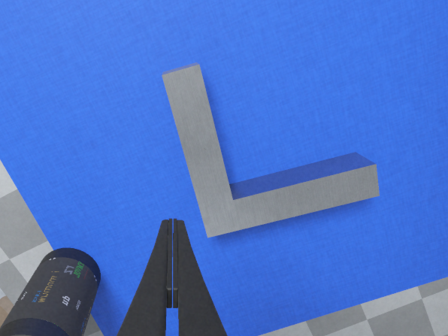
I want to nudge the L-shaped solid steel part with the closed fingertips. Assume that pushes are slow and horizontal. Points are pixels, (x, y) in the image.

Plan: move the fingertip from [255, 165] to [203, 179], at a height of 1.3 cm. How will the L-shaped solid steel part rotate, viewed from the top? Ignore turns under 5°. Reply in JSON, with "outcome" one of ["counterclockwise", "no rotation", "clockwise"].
{"outcome": "no rotation"}

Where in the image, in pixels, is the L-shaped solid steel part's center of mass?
[247, 169]
